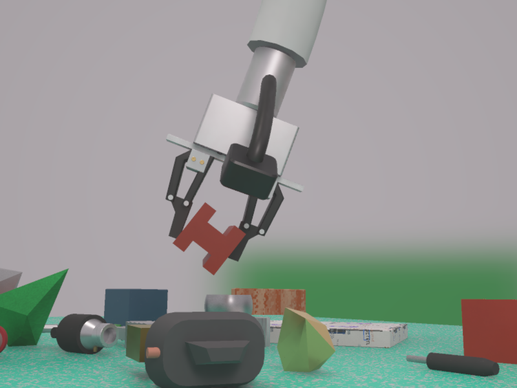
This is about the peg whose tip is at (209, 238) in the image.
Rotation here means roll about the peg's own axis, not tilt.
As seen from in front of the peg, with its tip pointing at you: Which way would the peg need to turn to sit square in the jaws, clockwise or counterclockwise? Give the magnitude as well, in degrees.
18° counterclockwise

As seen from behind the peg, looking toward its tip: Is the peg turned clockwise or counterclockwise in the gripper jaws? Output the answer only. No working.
counterclockwise

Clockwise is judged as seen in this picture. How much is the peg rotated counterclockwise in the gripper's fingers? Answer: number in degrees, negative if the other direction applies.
-18

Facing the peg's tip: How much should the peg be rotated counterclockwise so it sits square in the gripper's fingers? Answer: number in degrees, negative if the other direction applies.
18
